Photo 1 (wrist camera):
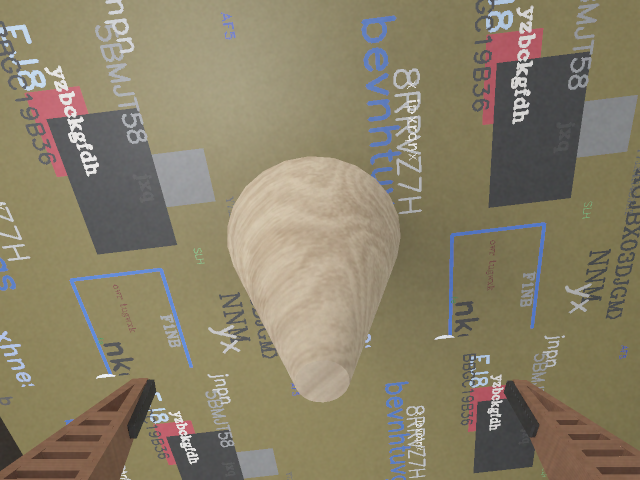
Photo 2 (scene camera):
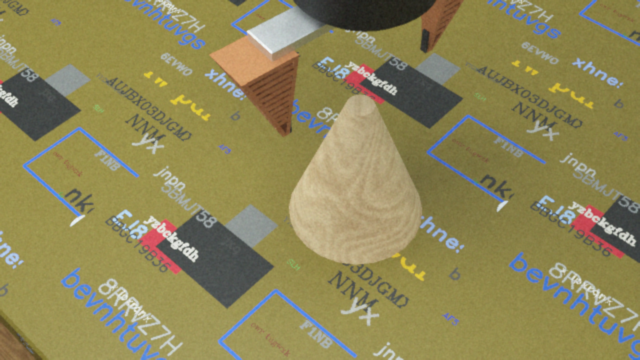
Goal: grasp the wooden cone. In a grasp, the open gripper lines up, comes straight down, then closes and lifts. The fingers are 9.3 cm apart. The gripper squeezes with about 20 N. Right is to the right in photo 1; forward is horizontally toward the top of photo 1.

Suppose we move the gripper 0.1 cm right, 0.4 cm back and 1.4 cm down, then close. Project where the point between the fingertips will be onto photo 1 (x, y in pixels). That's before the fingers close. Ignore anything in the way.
[332, 362]

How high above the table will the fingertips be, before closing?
8.6 cm

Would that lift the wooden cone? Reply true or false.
true

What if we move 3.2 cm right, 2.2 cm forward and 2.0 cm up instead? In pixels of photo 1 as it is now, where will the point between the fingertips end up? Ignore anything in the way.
[499, 369]

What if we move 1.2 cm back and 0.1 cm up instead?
[333, 420]

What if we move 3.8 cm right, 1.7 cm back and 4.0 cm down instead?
[428, 339]

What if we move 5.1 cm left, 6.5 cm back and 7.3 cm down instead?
[216, 380]

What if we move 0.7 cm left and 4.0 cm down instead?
[305, 302]

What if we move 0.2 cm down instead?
[333, 379]

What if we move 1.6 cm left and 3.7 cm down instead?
[280, 307]
